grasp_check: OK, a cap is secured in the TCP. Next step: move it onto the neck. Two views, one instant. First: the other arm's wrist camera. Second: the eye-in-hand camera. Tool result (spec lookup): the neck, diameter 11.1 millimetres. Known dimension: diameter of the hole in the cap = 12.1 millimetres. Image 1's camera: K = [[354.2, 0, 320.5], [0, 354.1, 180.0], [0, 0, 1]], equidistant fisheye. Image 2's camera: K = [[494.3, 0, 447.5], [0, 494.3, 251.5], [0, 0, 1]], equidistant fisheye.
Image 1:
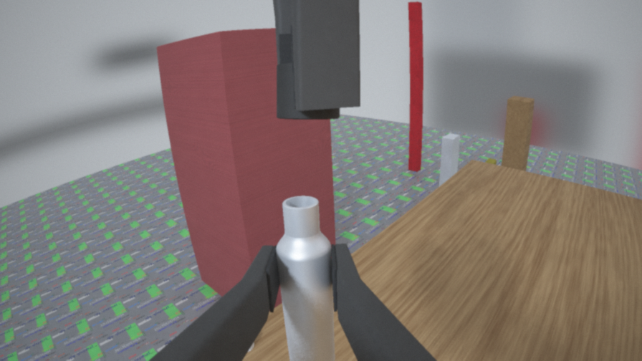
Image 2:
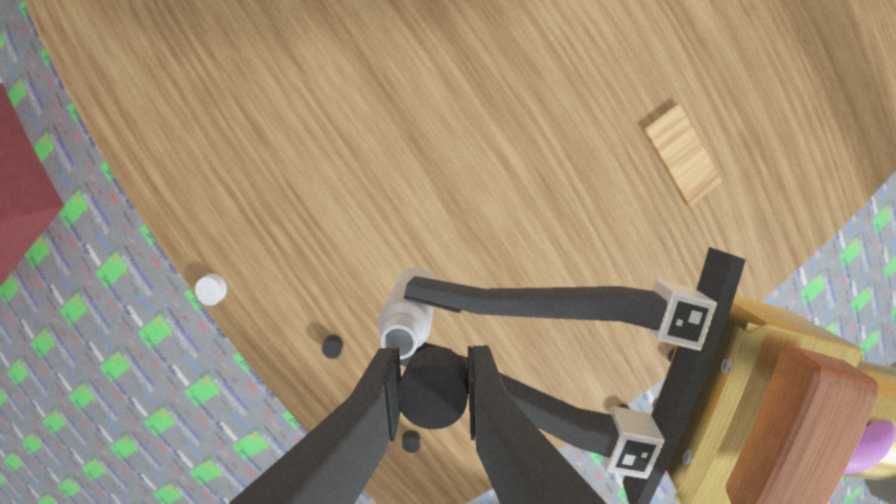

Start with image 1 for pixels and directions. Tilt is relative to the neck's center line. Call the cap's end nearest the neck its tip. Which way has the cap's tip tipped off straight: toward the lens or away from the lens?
Toward the lens, by 4°.
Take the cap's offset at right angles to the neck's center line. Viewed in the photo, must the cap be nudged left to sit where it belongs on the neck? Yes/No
Yes
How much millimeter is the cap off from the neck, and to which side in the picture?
3.5 mm to the right
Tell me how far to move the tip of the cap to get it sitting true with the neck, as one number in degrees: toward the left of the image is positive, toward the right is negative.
-3°
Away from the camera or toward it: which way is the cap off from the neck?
toward
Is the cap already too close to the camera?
Yes
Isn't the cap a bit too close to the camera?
Yes
